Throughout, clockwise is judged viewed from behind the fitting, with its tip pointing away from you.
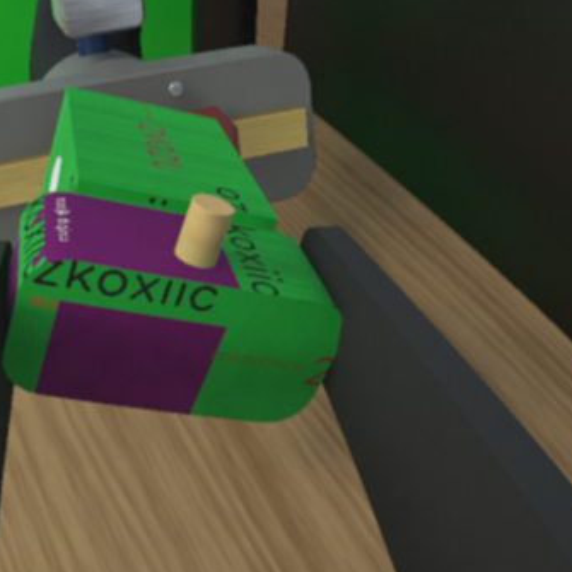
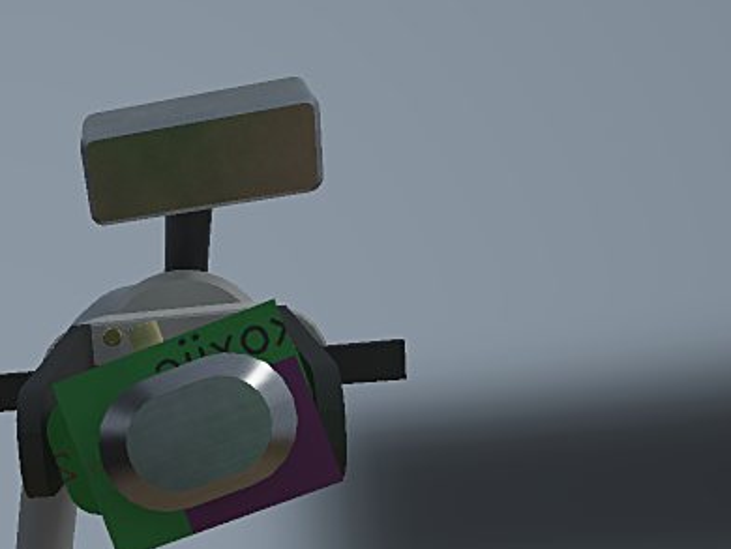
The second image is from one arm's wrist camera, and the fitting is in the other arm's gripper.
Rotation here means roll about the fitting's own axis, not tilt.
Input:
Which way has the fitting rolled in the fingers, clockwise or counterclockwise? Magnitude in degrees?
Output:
Clockwise, 16°
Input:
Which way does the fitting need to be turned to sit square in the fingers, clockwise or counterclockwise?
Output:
Counterclockwise
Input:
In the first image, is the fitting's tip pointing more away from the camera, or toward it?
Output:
Away
